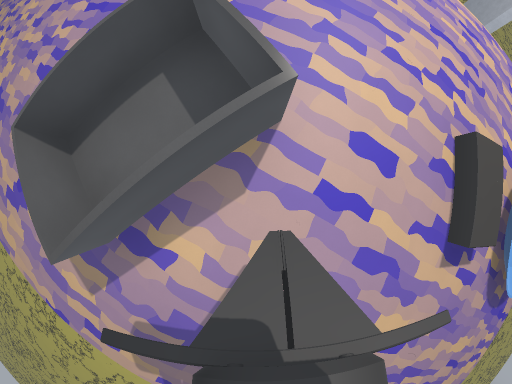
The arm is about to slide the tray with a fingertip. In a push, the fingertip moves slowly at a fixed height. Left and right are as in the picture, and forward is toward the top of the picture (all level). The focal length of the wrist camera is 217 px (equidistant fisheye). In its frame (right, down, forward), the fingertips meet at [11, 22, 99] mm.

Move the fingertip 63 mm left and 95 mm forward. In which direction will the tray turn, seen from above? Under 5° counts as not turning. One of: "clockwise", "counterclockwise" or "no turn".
counterclockwise

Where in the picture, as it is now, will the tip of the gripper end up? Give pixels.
[161, 58]

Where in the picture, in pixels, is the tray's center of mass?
[131, 117]

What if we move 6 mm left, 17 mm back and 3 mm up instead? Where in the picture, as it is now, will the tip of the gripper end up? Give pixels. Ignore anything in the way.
[265, 274]

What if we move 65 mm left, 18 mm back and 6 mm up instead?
[146, 273]

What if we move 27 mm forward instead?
[279, 181]

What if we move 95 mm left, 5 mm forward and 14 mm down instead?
[117, 219]

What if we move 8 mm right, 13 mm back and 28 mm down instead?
[286, 248]

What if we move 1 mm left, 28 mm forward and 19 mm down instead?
[274, 179]
